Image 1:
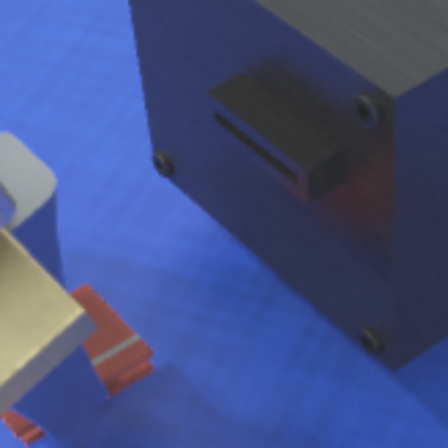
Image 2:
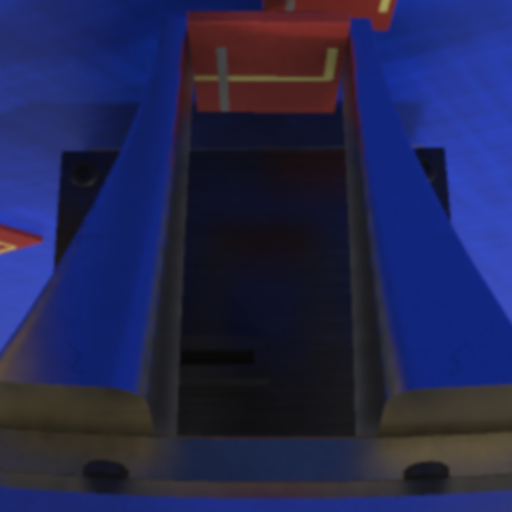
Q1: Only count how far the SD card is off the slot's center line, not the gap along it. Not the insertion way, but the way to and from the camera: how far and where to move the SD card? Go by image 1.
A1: 39.6 mm closer to the camera
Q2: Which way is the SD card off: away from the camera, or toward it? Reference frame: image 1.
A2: away
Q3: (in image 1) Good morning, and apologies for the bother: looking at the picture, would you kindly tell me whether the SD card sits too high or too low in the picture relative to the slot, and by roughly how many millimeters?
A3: Too low, by 15.4 mm
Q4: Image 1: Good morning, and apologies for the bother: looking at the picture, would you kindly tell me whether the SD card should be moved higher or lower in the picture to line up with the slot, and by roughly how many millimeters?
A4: Higher, by 15.4 mm
